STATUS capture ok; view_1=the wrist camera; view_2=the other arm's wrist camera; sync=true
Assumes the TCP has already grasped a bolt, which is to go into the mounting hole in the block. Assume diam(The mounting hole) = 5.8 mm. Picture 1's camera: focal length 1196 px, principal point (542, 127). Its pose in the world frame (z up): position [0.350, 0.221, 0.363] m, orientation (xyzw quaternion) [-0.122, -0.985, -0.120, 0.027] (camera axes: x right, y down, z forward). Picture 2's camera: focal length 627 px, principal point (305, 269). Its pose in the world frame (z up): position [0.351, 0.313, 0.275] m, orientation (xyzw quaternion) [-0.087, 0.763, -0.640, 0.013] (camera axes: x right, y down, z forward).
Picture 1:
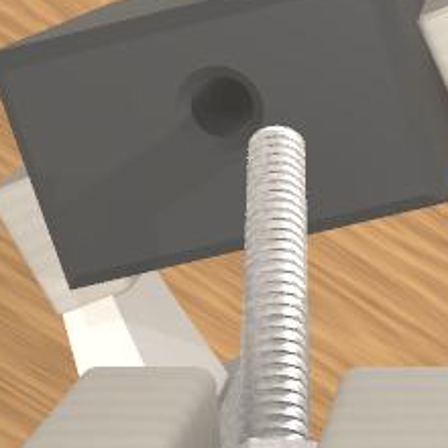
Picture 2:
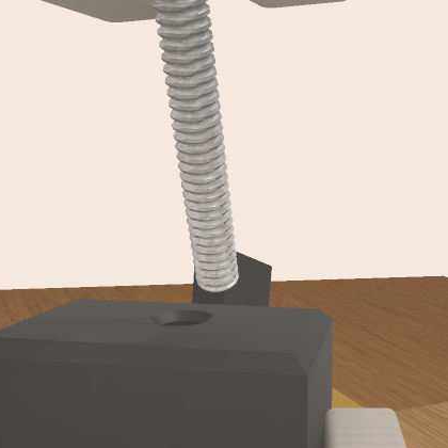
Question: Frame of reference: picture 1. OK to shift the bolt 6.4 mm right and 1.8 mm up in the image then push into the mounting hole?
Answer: Not yet. That move goes the wrong way. Swing the bolt's back end 9 degrees left and 27 degrees up in the image, pivoting on its tip. Shift the bolt 6.4 mm left and 1.8 mm up in the image. Then push it straight in.
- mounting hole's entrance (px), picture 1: (219, 109)
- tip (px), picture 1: (276, 145)
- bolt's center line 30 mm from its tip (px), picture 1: (274, 433)
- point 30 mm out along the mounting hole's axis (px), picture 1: (103, 212)
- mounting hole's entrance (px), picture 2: (181, 317)
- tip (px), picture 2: (217, 279)
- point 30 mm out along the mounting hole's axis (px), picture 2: (175, 68)
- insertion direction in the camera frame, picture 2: [-0.01, 0.99, 0.16]
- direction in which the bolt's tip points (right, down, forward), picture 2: [0.02, 0.79, 0.62]
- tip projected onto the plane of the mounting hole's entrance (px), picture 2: (218, 326)
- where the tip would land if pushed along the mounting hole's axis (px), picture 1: (289, 129)
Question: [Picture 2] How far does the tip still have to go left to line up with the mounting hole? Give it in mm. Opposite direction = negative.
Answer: +4.4
